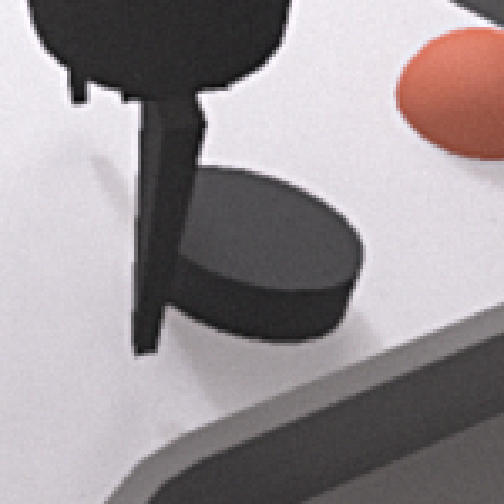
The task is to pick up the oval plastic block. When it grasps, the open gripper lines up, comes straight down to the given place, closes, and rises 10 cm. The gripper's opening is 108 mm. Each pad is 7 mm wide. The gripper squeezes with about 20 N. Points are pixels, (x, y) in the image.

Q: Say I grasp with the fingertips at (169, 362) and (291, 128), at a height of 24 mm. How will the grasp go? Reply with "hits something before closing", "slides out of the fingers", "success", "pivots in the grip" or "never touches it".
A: success
